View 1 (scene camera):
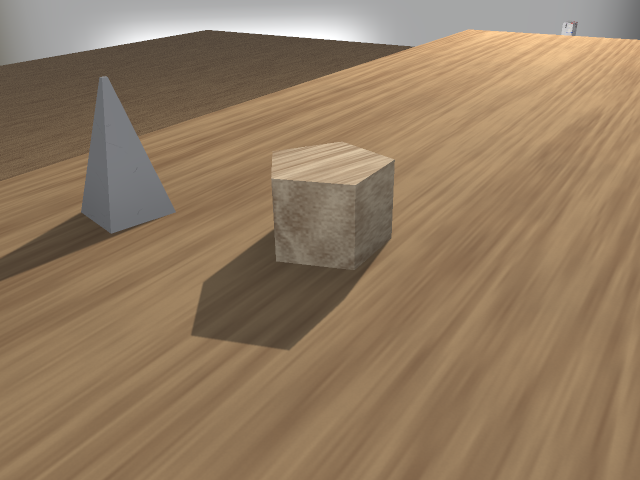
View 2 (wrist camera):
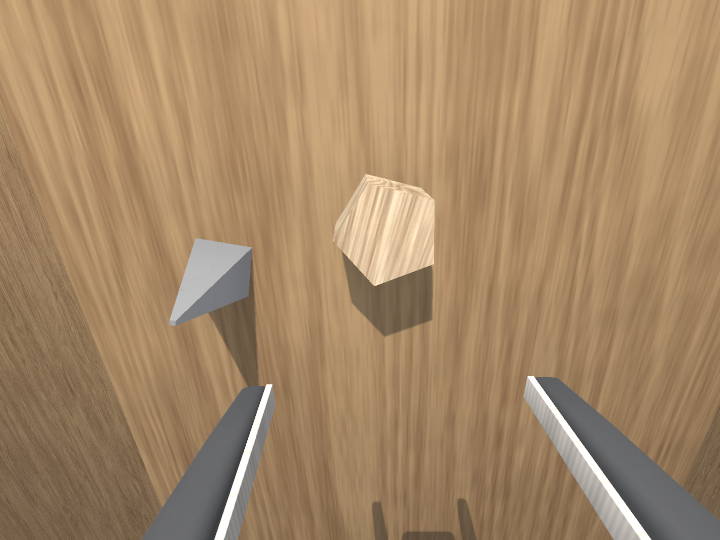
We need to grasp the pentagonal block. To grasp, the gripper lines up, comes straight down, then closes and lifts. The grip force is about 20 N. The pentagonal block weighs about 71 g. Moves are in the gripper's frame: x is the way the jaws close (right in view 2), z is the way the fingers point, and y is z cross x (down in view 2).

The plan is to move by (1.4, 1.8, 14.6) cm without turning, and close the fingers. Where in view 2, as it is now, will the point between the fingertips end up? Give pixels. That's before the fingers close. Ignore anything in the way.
(393, 257)

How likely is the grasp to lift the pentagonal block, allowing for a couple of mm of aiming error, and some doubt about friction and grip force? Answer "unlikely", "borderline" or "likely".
borderline

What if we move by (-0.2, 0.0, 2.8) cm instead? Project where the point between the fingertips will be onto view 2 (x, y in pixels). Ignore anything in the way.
(384, 331)

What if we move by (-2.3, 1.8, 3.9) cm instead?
(327, 357)

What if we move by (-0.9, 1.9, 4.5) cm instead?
(362, 348)

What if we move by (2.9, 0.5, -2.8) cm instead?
(567, 506)

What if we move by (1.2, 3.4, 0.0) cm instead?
(436, 479)

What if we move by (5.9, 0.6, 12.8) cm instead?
(471, 246)

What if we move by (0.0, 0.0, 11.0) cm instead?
(375, 250)

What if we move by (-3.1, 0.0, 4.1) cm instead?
(301, 314)
